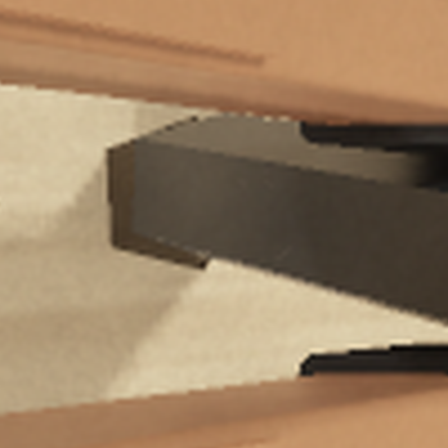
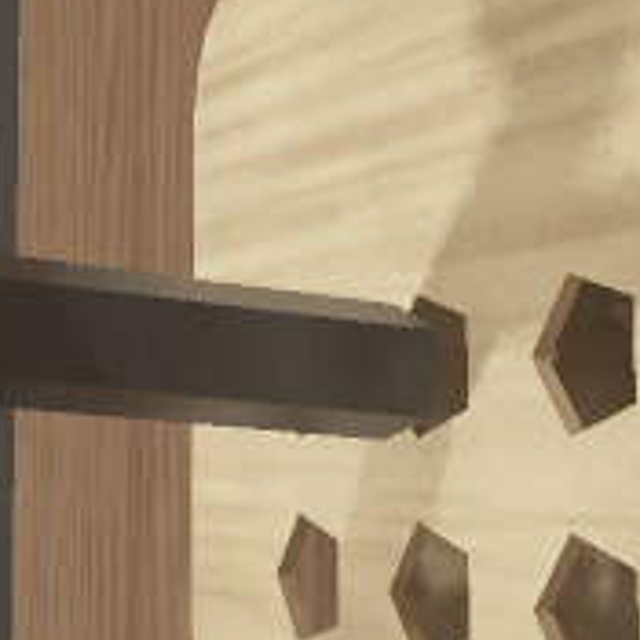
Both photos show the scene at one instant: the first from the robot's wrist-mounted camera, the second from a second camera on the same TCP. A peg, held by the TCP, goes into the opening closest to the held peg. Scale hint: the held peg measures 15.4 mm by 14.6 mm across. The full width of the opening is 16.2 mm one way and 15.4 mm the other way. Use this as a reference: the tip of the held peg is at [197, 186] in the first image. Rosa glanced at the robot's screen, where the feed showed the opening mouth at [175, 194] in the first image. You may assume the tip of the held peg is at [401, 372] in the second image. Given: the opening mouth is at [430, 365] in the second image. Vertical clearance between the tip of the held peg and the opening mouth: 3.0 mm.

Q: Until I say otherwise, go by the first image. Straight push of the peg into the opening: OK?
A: Not yet. Swing the peg's tail end 4° toward the top of the picture, pivoting on its leading end. Twist it 4° counterclockwise, as seen from its tail end. Move the peg 0.0010 m toward the bottom of the picture and 0.0011 m to the near side. Then push it straight in.
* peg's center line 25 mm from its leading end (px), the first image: [296, 207]
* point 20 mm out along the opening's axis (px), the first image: [250, 199]
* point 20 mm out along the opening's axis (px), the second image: [272, 359]
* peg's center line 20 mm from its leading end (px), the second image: [243, 355]
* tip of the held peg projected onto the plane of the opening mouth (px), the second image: [423, 373]
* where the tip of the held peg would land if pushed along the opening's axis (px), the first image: [186, 185]
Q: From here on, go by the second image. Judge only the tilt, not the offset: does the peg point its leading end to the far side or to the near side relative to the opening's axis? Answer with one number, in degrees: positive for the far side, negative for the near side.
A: 0
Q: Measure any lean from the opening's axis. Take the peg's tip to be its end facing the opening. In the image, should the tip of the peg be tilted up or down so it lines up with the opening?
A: up
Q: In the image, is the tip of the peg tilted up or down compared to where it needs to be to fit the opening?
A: down
